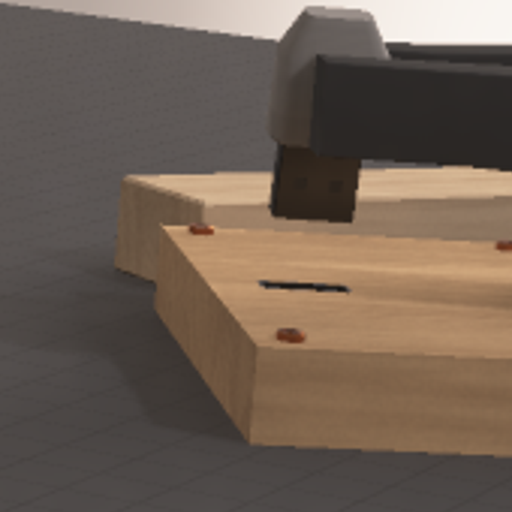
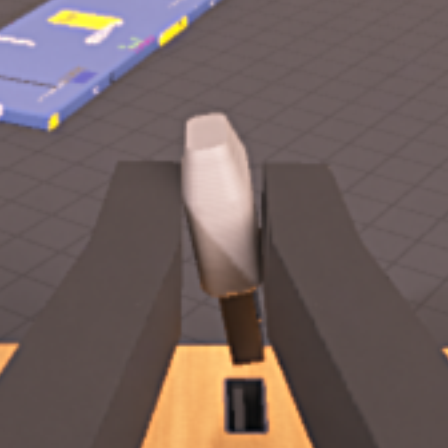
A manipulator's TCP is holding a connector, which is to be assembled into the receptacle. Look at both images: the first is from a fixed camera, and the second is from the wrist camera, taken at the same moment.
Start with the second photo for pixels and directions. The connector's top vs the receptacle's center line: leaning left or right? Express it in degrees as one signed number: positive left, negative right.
11

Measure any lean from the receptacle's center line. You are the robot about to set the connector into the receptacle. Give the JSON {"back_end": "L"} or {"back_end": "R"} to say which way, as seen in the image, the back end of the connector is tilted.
{"back_end": "L"}

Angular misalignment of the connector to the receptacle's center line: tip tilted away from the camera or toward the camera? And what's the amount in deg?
2 deg away

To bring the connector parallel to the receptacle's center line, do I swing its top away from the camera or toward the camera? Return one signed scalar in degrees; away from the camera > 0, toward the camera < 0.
2
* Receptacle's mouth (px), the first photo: (304, 286)
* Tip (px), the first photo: (310, 216)
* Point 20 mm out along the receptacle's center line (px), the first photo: (316, 152)
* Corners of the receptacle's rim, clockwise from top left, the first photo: (259, 281), (342, 285), (349, 292), (265, 287)
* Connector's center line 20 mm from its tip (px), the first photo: (328, 87)
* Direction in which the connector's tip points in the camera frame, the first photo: [-0.12, 0.94, 0.33]
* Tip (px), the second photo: (247, 339)
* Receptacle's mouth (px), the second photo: (245, 404)
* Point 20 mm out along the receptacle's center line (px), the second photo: (249, 279)
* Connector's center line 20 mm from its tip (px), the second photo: (221, 211)
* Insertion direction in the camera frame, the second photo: [-0.01, 0.89, 0.45]
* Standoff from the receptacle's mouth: 11 mm
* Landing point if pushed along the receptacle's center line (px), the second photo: (245, 404)
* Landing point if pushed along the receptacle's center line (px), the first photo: (304, 286)
